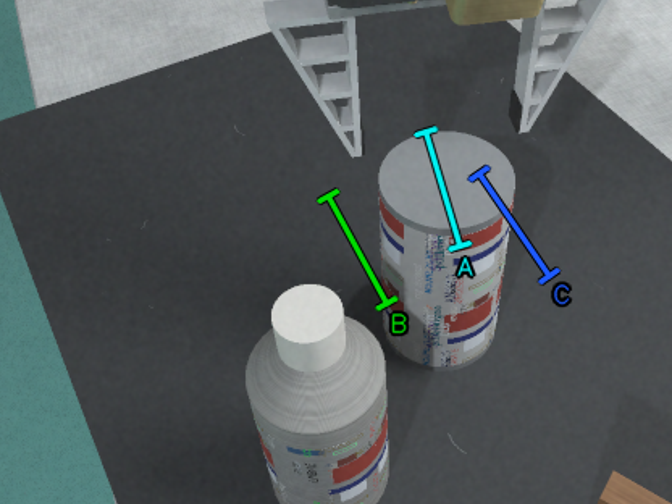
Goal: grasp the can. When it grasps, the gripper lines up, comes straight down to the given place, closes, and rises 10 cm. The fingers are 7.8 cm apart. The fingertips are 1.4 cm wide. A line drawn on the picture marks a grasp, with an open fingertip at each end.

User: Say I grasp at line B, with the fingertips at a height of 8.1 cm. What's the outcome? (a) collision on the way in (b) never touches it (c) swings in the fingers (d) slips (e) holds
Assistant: b
